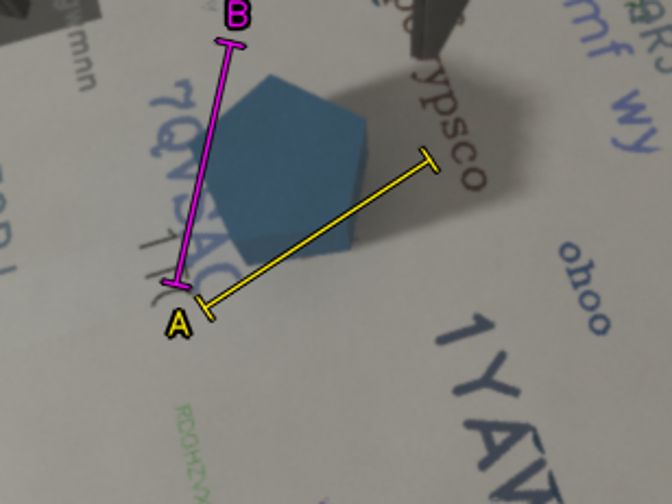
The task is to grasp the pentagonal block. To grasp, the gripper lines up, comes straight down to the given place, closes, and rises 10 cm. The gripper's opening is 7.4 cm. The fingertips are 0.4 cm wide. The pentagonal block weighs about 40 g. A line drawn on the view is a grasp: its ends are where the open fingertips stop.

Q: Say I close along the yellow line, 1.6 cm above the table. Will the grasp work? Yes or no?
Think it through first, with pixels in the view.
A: Open fingertips: (204, 308) and (429, 159)
Way in: clear.
The fingers overlap it by 1.1 cm from their tips.
They meet a corner or a slope.
That's too steep for friction to hold.
Answer: No
